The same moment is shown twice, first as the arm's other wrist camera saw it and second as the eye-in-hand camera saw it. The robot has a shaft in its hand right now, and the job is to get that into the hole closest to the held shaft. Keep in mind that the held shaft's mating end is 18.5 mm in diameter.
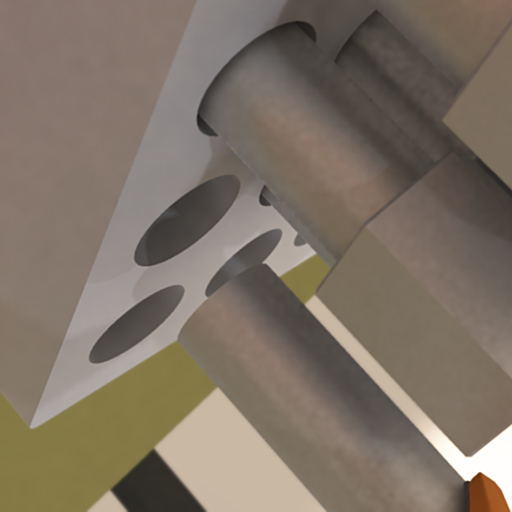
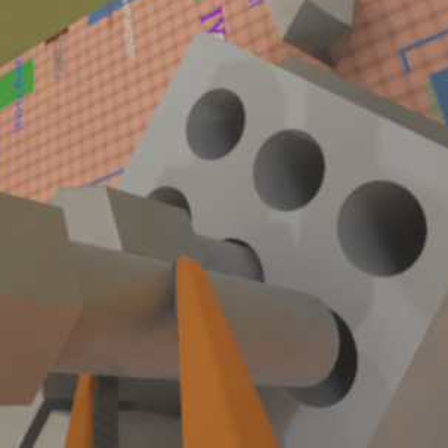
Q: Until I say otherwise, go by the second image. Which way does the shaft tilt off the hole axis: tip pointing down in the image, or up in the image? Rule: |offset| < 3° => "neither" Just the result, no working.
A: neither
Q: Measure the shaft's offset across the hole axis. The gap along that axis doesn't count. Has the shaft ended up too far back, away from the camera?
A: No
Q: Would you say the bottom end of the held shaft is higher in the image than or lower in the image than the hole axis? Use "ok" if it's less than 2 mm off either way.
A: higher
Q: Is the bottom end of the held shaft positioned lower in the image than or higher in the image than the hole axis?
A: higher
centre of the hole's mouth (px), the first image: (189, 221)
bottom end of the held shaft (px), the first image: (224, 303)
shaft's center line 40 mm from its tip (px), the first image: (392, 490)
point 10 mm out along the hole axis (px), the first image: (228, 264)
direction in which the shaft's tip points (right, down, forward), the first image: [-0.69, -0.70, 0.17]
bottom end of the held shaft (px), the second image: (298, 337)
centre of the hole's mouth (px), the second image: (313, 354)
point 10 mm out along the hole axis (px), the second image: (290, 351)
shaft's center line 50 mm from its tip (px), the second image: (141, 315)
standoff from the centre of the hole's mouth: 13.8 mm
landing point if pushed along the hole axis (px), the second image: (331, 342)
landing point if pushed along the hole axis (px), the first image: (170, 243)
